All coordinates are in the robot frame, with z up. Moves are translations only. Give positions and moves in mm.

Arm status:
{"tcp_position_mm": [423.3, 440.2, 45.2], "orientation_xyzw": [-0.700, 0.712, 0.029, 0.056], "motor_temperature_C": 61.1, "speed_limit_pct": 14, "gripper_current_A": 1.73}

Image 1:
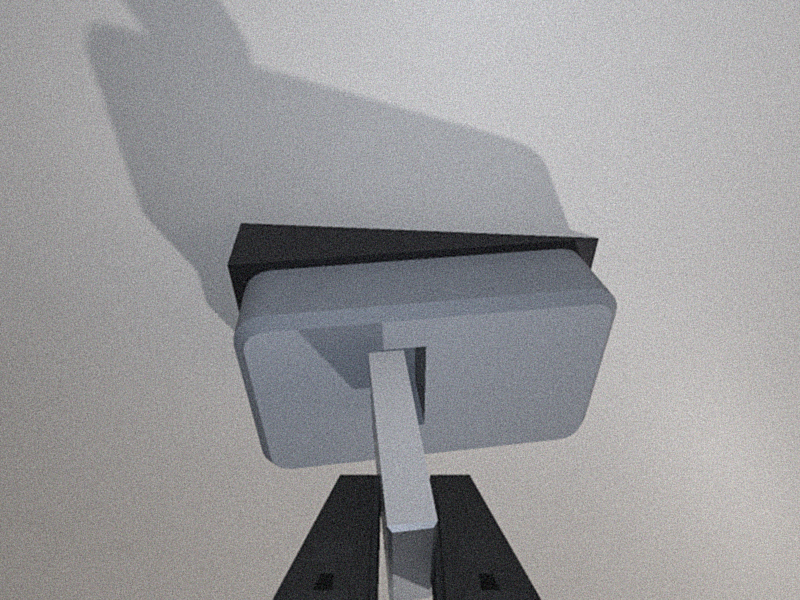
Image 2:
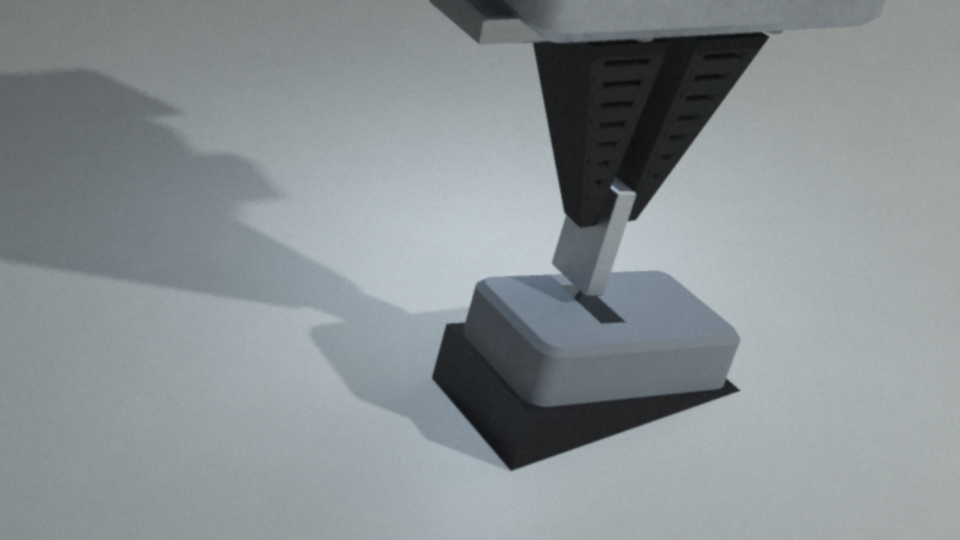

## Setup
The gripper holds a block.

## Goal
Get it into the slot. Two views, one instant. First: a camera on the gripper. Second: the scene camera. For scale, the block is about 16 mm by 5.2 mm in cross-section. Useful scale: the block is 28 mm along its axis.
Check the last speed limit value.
14%
